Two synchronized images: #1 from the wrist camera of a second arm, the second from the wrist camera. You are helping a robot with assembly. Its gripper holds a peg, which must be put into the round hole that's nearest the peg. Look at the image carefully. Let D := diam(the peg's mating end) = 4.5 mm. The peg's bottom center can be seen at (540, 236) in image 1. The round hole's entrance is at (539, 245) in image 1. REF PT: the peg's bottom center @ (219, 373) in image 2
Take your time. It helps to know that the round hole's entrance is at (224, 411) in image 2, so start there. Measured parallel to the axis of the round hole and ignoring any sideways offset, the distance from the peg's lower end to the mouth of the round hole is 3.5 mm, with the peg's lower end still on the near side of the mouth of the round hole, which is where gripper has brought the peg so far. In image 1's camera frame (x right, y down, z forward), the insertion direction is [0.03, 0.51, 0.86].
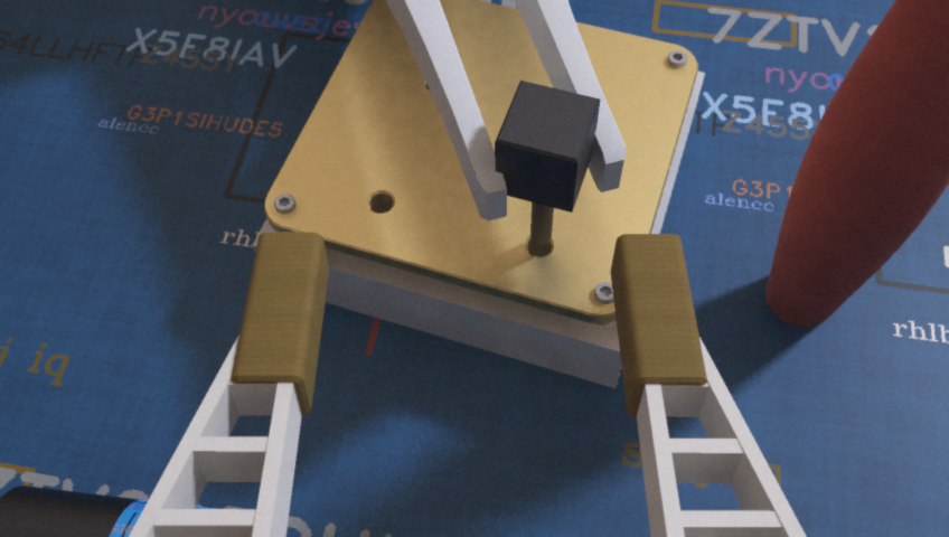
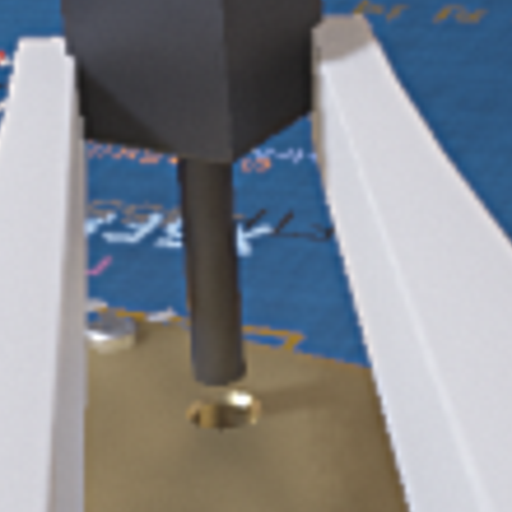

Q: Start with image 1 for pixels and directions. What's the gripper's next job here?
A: It's lined up and straight, so slide it straight in.
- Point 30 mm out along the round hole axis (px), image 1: (544, 160)
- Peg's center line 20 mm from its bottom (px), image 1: (544, 180)
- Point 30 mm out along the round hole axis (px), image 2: (200, 74)
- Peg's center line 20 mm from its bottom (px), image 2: (203, 150)
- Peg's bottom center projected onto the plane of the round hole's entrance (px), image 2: (221, 411)
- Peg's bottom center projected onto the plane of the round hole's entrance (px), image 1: (540, 244)

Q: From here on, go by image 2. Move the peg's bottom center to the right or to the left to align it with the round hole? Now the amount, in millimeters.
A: 0.2 mm right
